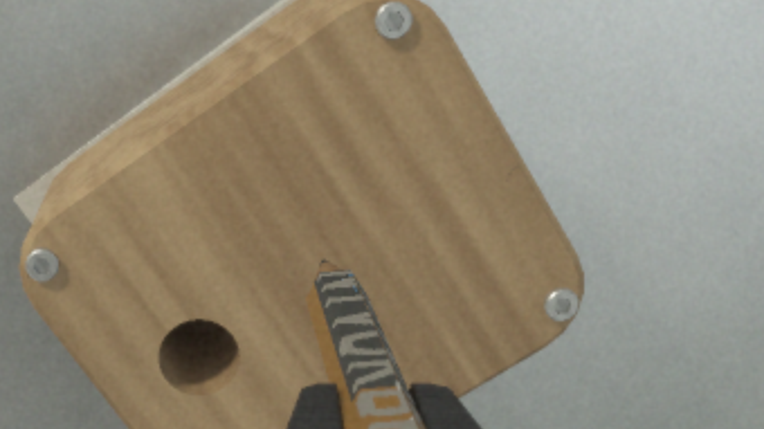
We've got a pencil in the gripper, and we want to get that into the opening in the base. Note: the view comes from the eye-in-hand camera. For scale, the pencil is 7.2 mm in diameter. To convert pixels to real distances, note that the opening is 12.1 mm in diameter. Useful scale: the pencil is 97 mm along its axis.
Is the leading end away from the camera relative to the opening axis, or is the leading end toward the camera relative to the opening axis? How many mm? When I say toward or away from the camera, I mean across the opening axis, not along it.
16 mm toward

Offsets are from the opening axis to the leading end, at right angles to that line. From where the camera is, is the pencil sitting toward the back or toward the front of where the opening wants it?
front
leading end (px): (323, 262)
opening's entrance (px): (199, 358)
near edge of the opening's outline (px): (192, 320)
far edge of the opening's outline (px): (205, 395)
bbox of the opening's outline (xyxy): [158, 319, 239, 395]
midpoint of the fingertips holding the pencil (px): (371, 395)
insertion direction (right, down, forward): [0.02, -0.42, 0.91]
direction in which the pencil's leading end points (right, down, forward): [0.02, -0.42, 0.91]
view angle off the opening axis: 21°
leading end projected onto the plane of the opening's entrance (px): (312, 229)
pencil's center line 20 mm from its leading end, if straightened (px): (342, 313)
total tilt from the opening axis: 0°
